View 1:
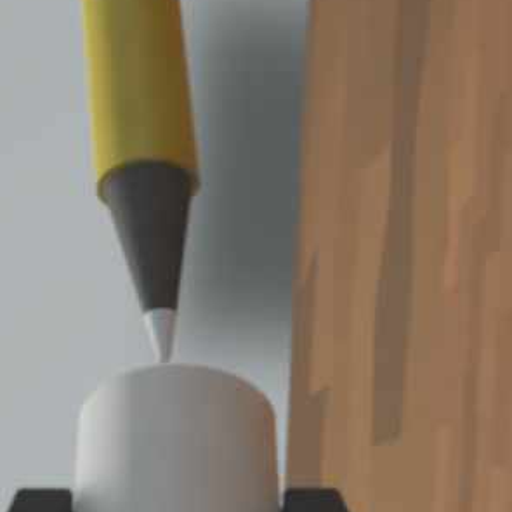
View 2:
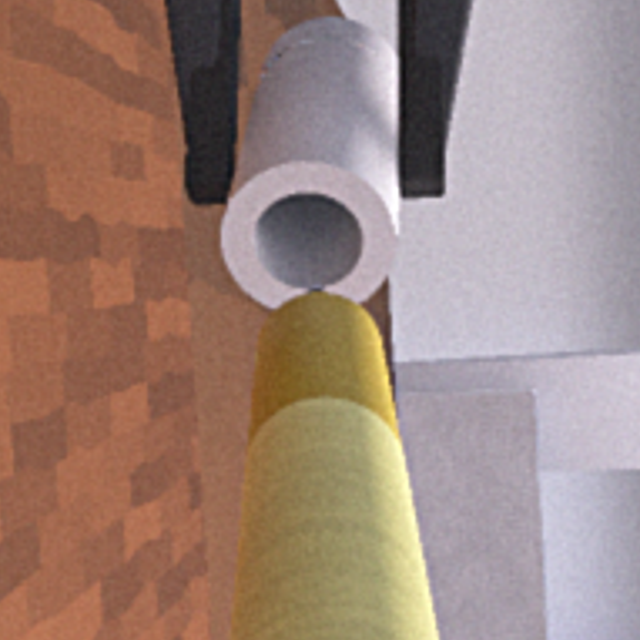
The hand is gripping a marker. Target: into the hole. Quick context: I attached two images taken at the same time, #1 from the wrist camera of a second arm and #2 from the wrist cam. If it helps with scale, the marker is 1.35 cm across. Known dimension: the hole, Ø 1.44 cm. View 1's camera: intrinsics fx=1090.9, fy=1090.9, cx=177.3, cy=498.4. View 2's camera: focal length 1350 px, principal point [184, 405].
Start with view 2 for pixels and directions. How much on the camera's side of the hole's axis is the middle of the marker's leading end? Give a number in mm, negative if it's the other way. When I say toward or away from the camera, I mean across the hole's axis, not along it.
-0.9

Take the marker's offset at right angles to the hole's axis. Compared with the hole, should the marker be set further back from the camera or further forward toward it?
Further forward

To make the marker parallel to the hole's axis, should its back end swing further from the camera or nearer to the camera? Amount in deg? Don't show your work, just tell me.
Further, 16 deg
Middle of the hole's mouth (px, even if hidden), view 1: [177, 425]
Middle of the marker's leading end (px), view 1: [164, 360]
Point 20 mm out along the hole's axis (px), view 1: [177, 295]
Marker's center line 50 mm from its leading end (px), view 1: [132, 21]
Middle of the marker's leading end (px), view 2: [315, 291]
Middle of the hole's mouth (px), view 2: [308, 241]
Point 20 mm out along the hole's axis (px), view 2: [296, 323]
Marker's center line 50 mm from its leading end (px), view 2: [323, 441]
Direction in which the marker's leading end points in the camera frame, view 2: [0.08, -0.35, 0.93]
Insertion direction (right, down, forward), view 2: [0.14, -0.58, 0.80]
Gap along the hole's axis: 10.5 mm
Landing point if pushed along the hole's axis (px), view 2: [321, 249]
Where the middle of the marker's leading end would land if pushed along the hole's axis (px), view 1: [164, 431]

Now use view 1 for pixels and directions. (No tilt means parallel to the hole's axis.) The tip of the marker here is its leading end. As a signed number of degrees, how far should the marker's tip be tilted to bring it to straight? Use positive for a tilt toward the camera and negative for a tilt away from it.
+15°

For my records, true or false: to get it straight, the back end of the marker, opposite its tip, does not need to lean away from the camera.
False
